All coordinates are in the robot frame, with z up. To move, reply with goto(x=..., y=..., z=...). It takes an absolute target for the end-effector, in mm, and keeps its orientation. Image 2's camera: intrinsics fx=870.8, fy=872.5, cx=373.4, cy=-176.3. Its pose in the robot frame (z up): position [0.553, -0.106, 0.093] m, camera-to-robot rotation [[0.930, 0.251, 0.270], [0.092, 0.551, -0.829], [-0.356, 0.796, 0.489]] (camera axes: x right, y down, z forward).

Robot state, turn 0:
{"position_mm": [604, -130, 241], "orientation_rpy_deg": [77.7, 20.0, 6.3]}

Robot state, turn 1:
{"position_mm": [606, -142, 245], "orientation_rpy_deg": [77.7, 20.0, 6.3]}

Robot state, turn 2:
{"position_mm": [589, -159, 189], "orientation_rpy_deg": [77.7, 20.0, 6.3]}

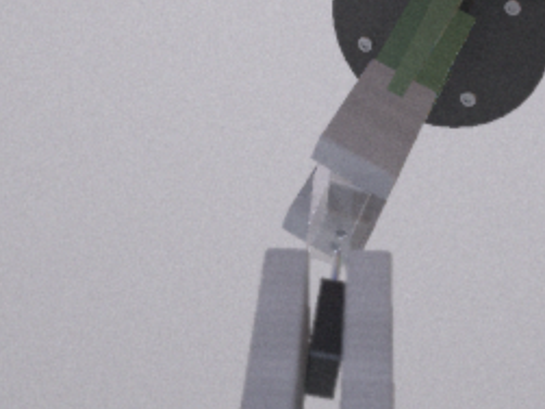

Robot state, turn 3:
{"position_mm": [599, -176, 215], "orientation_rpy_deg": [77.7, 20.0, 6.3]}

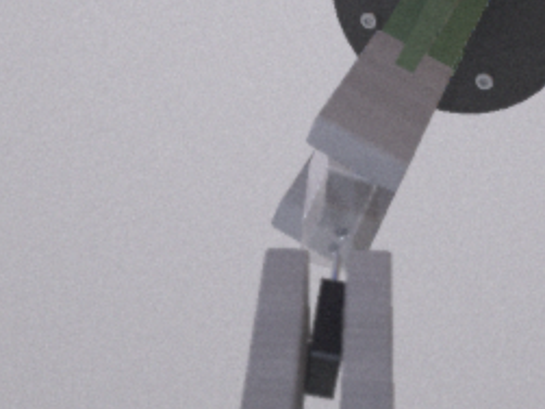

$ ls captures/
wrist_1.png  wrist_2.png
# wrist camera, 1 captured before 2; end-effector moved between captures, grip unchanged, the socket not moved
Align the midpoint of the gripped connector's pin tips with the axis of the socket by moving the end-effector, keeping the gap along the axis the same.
goto(x=599, y=-176, z=215)
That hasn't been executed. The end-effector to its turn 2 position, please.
goto(x=589, y=-159, z=189)
